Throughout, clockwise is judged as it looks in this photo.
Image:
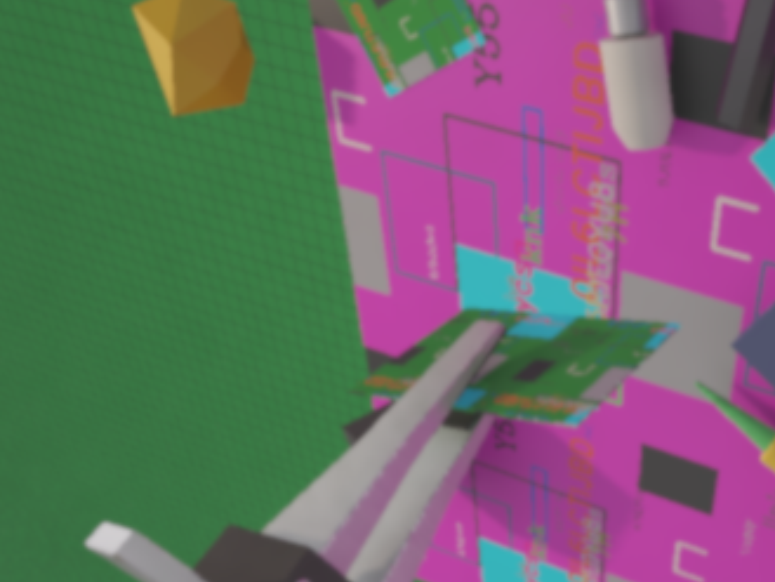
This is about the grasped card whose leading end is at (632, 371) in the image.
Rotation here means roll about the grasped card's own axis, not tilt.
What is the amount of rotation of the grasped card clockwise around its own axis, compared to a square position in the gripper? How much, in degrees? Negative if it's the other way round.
16

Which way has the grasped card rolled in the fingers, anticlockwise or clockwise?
Clockwise
